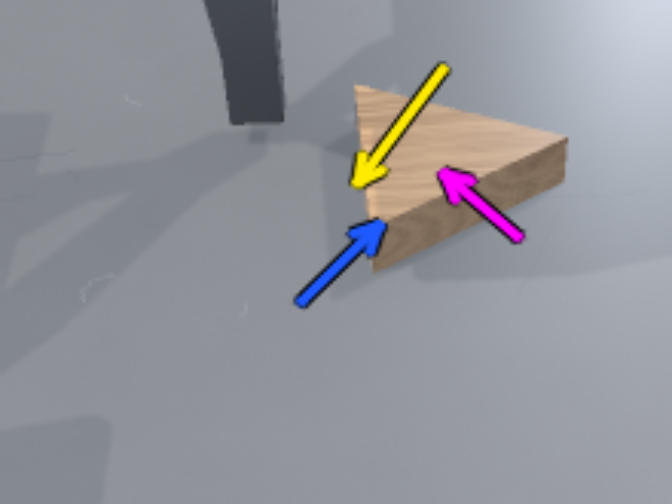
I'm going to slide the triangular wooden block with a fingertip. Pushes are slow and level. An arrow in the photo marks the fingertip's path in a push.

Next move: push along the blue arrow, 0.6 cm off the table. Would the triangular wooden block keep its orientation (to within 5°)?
No.
